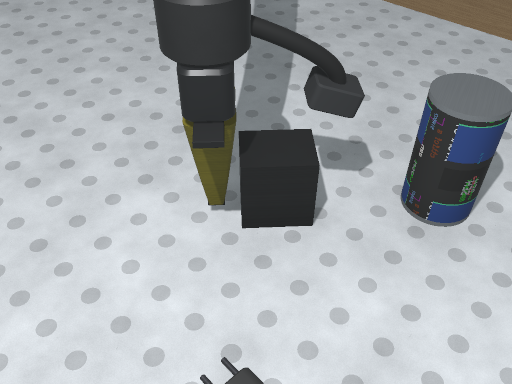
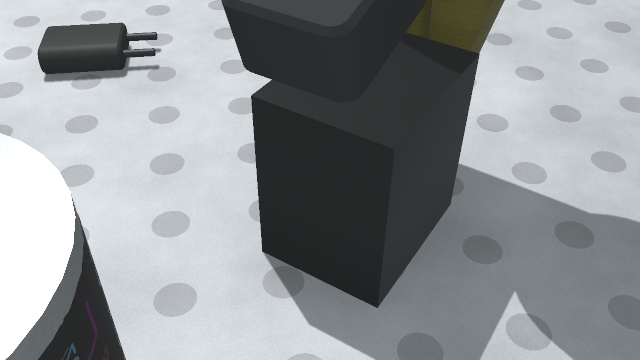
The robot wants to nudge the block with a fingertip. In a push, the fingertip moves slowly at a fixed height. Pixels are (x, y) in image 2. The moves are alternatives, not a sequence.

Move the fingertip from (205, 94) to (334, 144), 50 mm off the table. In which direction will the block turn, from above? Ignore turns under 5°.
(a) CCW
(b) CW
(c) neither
a

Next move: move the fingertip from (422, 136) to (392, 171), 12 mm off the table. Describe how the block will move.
It slides along with almost no turn.

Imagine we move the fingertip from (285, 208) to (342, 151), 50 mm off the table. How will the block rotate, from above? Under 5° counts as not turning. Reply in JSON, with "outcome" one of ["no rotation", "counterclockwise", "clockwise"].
{"outcome": "no rotation"}

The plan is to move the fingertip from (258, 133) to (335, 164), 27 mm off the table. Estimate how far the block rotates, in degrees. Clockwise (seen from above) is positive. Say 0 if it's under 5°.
0

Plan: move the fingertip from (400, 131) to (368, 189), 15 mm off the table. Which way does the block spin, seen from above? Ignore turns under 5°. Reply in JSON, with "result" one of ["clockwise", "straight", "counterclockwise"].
{"result": "straight"}

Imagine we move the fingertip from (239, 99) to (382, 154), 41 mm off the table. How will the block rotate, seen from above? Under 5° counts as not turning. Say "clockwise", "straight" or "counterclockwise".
straight
